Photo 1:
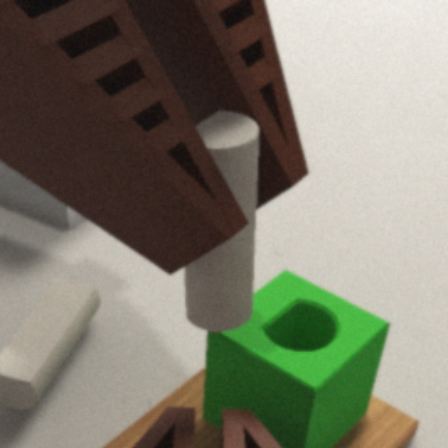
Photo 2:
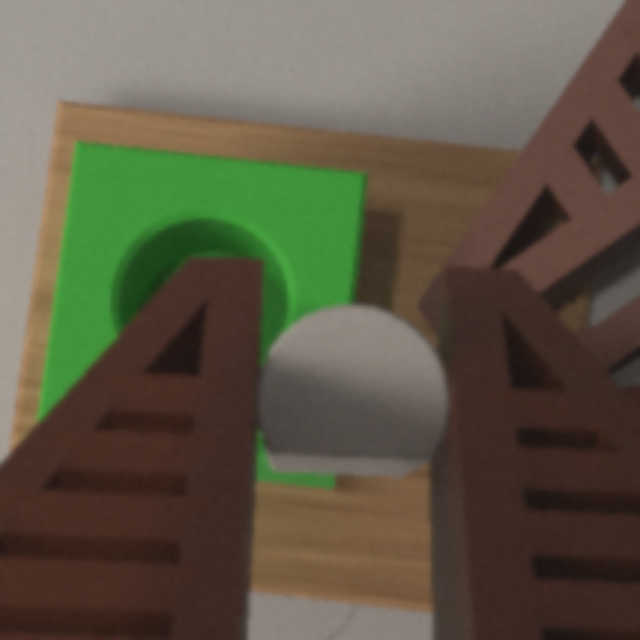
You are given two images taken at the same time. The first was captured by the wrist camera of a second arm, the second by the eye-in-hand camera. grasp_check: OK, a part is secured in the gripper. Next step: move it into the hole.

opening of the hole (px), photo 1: (299, 324)
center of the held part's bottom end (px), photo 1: (218, 310)
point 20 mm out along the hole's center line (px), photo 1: (314, 229)
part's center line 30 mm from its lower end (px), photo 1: (217, 149)
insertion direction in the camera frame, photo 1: [-0.02, 0.69, 0.72]
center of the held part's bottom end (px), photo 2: (339, 429)
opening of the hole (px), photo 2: (203, 300)
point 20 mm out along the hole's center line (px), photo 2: (187, 253)
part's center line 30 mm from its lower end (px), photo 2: (351, 404)
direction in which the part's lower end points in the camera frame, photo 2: [0.00, 0.13, 0.99]
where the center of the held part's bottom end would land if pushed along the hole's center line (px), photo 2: (339, 436)
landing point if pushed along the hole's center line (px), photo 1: (217, 332)

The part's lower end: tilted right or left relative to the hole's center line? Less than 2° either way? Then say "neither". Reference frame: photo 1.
right

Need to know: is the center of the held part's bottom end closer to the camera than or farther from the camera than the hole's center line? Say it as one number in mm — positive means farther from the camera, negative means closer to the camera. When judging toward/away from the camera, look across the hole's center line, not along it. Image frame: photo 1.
-5

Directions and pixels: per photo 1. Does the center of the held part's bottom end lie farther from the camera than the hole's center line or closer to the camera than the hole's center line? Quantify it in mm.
closer, 5 mm

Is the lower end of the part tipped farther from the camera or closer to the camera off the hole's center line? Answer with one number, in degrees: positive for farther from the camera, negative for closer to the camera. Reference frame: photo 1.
-0.4

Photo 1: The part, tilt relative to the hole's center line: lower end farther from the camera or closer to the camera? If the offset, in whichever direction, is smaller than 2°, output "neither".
neither

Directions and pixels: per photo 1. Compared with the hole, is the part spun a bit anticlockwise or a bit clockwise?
anticlockwise

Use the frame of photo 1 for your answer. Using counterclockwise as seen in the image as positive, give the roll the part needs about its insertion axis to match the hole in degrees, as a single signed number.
-4.3

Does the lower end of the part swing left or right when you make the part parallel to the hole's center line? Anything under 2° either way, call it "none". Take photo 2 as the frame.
none
